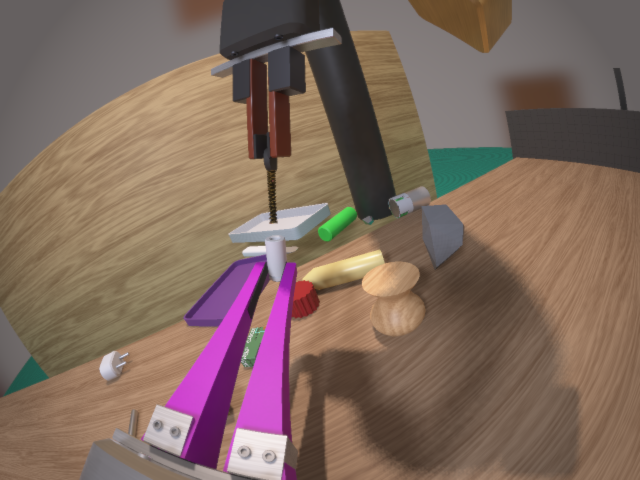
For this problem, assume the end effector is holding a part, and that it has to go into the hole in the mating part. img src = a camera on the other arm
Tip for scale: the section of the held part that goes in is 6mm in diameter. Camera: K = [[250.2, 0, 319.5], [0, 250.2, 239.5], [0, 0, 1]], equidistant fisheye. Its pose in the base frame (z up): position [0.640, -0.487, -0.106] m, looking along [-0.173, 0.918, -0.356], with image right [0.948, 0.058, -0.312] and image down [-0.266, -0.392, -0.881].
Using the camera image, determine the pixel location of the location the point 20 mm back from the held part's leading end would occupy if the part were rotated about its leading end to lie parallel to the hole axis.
[271, 191]

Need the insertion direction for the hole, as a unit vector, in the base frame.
[-0.28, -0.07, -0.96]

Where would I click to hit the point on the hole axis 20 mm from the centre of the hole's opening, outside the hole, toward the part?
[272, 207]

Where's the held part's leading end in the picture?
[273, 223]

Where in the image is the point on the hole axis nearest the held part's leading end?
[273, 223]

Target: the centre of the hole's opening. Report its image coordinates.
[274, 238]

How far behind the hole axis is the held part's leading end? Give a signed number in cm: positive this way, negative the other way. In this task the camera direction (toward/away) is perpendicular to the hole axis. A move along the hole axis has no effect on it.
-0.02

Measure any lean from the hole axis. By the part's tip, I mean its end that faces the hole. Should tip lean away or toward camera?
away

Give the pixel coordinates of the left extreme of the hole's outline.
[269, 238]

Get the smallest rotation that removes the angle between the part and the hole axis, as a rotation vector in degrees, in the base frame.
[10, 1, -3]

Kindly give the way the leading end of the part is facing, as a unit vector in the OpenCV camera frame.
[0.04, 0.99, 0.14]

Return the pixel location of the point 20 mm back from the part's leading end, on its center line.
[271, 191]

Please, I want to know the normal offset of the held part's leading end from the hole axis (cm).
0.02
